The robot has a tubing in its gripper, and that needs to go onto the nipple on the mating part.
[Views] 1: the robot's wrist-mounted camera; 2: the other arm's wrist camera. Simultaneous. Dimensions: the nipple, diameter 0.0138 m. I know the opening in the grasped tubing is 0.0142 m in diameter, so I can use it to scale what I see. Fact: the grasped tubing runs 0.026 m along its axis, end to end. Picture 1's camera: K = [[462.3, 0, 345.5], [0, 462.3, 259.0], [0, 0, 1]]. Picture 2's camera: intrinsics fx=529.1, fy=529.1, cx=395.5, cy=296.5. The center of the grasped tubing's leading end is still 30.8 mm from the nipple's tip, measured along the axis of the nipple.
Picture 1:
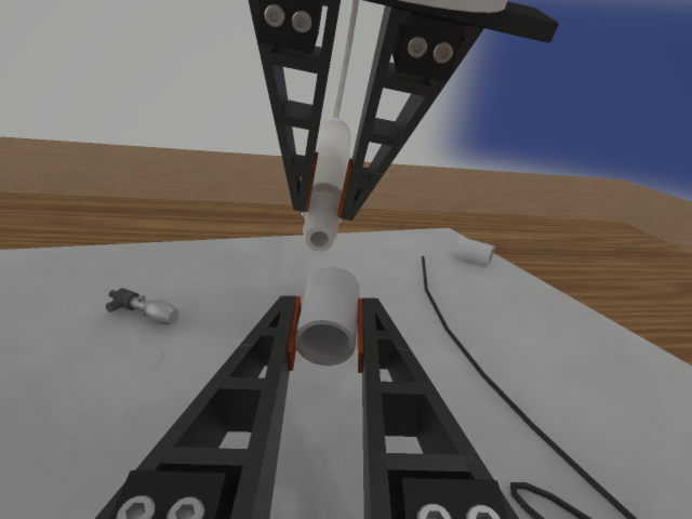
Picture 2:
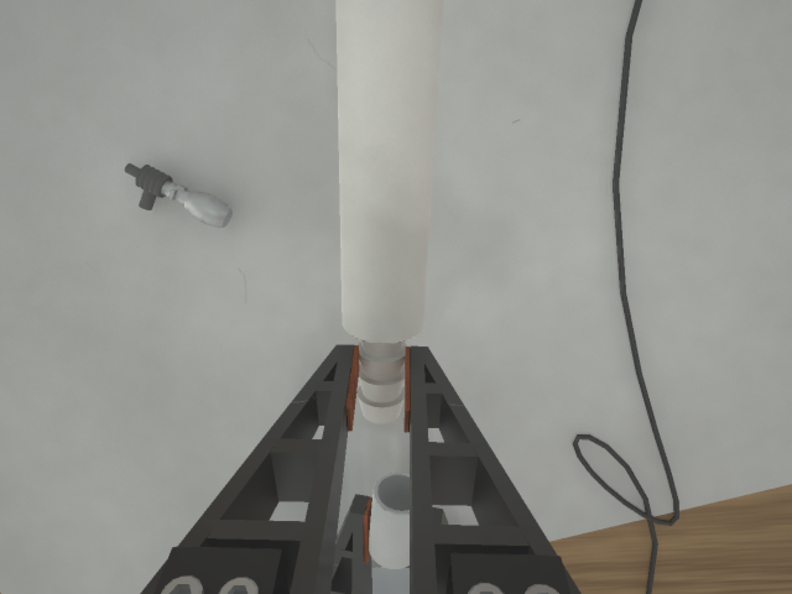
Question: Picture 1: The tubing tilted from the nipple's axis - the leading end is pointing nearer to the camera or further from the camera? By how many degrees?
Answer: Nearer, 1°

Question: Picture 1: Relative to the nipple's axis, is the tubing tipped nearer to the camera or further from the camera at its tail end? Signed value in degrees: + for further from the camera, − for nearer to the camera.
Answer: 1

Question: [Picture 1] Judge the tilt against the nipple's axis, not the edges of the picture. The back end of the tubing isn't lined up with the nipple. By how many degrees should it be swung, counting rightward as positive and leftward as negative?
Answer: +3°

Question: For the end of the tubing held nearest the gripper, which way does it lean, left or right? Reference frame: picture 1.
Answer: left

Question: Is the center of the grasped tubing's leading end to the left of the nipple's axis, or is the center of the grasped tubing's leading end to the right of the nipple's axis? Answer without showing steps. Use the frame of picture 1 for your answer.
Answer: Right

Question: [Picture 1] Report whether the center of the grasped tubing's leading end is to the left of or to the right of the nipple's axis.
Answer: Right

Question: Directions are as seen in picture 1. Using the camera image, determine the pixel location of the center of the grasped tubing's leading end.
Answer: (333, 287)

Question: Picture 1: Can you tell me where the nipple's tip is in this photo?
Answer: (319, 239)

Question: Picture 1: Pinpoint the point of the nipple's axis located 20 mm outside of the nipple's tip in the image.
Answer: (315, 268)

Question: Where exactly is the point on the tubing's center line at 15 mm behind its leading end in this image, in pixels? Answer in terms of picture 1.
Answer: (328, 318)

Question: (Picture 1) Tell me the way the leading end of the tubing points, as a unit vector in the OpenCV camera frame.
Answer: [0.07, -0.54, 0.84]

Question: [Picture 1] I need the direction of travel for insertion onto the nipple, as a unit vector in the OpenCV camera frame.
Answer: [0.01, -0.53, 0.85]

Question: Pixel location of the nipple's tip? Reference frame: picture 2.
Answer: (381, 411)

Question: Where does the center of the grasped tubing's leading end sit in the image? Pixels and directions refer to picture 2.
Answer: (400, 492)

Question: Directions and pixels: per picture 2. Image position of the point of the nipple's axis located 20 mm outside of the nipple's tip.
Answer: (380, 463)

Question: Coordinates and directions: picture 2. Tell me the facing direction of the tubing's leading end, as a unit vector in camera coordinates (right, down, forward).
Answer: [0.08, -0.88, -0.47]

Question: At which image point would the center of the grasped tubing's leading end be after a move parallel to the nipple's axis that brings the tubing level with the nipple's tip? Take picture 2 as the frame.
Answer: (403, 414)

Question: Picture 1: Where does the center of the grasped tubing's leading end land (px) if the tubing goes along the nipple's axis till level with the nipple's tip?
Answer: (336, 240)
